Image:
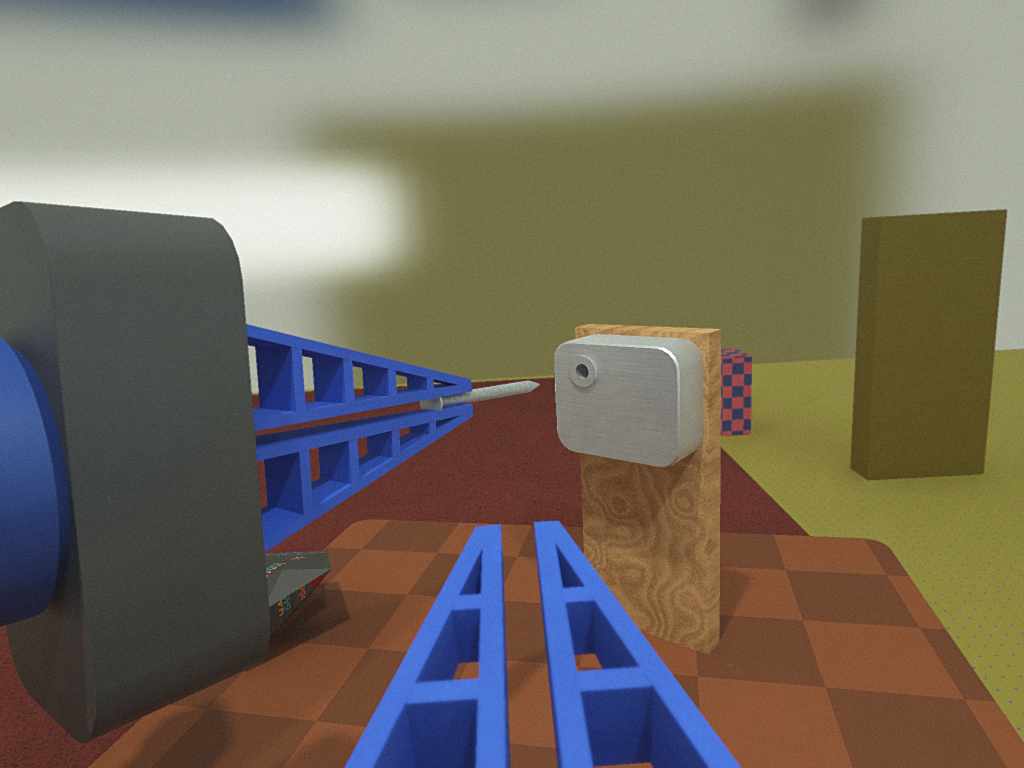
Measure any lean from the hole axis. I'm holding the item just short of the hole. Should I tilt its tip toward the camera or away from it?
Toward the camera.
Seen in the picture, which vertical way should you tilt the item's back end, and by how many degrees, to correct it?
Down, 5°
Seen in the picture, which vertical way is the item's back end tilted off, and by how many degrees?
Up, 5°
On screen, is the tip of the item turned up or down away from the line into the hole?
down
